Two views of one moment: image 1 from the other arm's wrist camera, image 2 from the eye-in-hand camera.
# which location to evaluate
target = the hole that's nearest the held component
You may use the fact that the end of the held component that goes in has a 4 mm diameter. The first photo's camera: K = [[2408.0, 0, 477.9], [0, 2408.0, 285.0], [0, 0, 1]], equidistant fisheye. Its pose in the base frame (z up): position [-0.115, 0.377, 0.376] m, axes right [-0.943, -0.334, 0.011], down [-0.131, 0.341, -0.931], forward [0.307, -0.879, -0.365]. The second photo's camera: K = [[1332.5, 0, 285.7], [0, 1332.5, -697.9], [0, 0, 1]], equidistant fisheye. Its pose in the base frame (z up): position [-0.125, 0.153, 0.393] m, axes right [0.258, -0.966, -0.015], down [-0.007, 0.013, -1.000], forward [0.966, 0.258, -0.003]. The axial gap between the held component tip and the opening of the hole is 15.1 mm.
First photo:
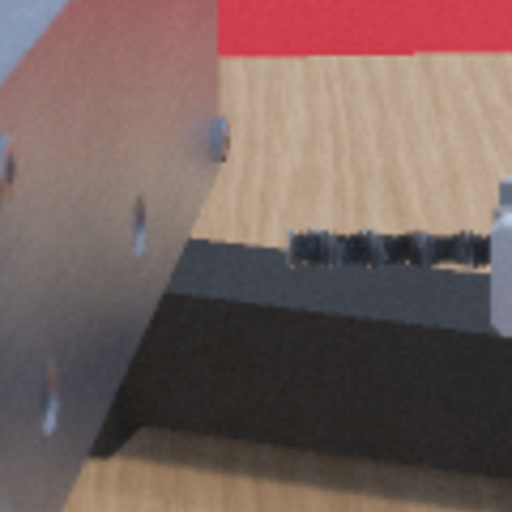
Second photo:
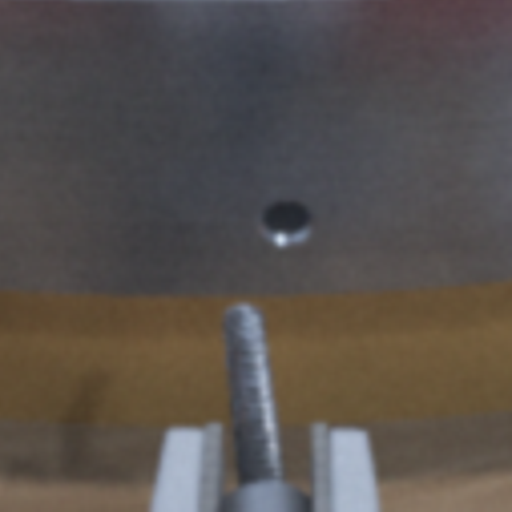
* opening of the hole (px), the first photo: [139, 225]
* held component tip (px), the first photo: [289, 247]
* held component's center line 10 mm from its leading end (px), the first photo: [395, 249]
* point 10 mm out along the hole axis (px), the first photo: [242, 228]
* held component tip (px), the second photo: [243, 317]
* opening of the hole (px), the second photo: [286, 222]
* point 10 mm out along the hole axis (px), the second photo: [289, 282]
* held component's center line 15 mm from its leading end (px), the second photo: [254, 424]
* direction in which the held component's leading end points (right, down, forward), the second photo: [-0.09, -0.01, 1.00]
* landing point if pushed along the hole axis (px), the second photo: [242, 224]
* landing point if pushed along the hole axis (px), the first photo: [130, 243]
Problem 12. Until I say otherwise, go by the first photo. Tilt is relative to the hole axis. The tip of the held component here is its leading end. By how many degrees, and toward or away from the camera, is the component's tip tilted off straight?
4 degrees, toward the camera.
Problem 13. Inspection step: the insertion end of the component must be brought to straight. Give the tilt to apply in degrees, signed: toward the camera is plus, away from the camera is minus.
-4°
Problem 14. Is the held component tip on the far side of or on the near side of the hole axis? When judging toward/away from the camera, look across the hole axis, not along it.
near side
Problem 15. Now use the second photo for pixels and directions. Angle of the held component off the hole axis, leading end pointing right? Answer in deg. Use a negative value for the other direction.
-4
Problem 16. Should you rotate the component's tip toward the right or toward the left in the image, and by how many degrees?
Toward the right, 4°
